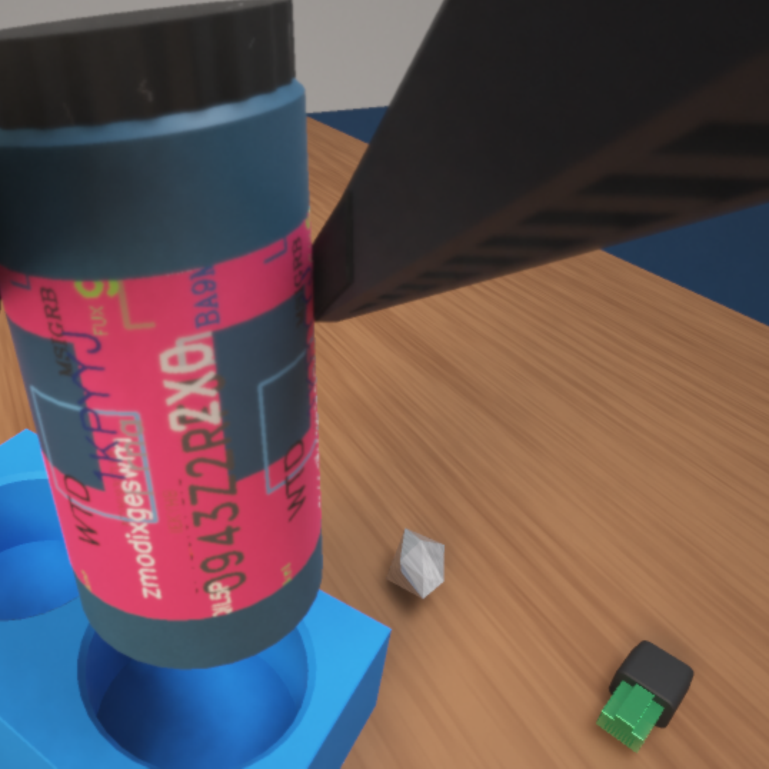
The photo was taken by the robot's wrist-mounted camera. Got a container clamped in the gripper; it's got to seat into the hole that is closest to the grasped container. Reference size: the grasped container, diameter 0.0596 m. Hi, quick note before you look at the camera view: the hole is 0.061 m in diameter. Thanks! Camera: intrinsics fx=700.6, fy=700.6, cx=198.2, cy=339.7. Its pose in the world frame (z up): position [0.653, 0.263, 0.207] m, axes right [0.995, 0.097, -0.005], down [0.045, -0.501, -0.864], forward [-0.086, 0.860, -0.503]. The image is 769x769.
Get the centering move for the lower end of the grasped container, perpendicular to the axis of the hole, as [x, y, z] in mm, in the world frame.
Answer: [-1.4, 1.3, 0.0]

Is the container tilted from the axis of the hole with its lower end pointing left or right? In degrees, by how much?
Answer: 6 deg right

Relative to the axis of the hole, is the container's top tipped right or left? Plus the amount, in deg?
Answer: 6 deg left

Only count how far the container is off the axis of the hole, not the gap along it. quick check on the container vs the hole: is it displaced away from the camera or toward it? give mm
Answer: toward the camera, 1.4 mm

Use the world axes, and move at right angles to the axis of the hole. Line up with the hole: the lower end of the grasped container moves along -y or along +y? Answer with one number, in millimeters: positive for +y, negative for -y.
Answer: 1.3

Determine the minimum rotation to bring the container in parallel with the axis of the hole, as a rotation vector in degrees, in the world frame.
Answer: [2, 6, 0]

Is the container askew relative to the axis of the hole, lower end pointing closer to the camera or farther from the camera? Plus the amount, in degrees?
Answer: 3 deg closer

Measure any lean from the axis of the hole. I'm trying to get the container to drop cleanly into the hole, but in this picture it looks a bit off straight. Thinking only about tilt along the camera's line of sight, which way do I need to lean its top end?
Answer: Toward the camera

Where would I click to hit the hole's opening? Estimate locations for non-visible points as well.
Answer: [196, 653]

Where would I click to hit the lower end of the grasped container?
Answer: [200, 568]

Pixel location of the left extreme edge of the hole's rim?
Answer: [85, 654]

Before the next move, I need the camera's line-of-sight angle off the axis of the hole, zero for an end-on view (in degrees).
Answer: 36

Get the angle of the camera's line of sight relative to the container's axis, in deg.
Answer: 45

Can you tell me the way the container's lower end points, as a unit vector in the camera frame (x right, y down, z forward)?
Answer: [0.11, 0.88, 0.46]

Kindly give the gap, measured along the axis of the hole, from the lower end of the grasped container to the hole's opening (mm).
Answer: 34.8

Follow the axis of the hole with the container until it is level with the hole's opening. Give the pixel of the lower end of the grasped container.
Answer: [201, 658]
